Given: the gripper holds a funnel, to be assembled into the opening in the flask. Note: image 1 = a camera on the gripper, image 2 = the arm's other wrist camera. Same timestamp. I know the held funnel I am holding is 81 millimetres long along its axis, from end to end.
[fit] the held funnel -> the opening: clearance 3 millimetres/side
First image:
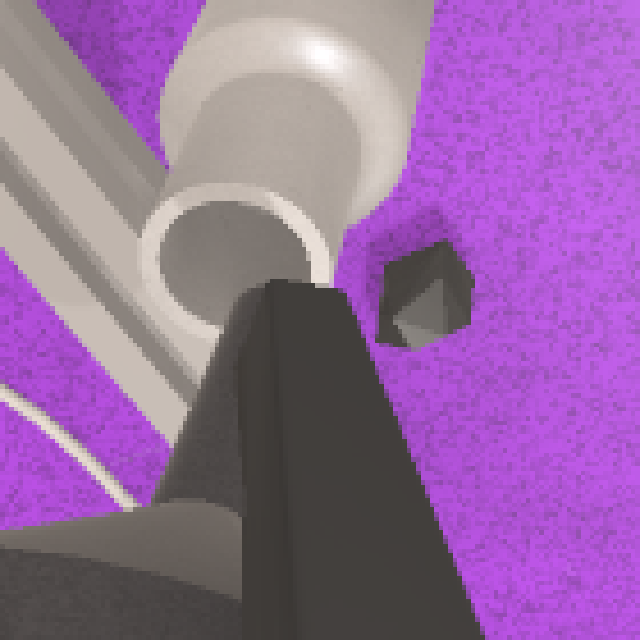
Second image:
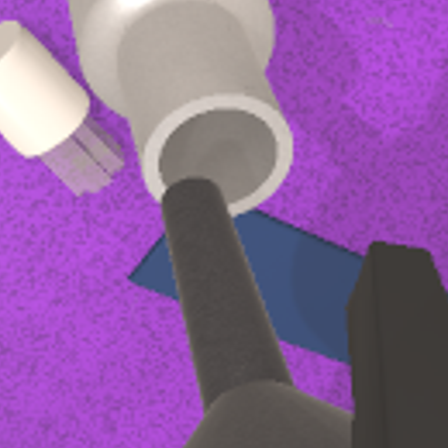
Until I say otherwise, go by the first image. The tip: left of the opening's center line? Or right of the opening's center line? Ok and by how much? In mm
Right, 5.1 mm
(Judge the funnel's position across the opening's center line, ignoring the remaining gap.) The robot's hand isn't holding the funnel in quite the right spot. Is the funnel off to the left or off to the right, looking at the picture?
It's off to the right.
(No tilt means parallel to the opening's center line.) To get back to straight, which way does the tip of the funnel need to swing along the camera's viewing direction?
Toward the camera
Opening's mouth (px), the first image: (234, 267)
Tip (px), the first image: (269, 320)
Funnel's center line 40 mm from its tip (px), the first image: (185, 588)
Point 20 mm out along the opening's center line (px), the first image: (193, 380)
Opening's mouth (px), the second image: (218, 159)
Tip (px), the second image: (191, 202)
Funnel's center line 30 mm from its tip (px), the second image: (243, 378)
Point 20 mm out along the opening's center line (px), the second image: (253, 255)
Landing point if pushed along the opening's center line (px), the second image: (179, 163)
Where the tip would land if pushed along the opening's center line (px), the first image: (283, 274)
